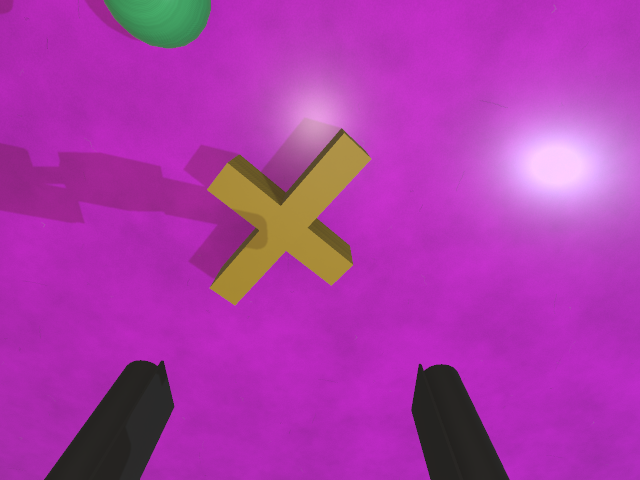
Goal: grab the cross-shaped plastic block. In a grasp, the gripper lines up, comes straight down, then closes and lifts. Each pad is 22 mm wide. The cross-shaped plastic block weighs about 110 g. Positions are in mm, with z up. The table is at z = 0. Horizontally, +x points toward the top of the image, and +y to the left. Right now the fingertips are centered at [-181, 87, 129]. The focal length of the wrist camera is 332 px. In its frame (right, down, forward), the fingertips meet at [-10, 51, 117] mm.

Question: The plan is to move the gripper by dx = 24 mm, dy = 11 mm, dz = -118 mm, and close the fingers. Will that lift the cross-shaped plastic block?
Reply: Yes

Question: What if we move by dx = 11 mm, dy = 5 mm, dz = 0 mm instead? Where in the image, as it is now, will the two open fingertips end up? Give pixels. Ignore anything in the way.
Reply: [149, 358] and [404, 362]

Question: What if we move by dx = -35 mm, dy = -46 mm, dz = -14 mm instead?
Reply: [305, 418] and [504, 421]
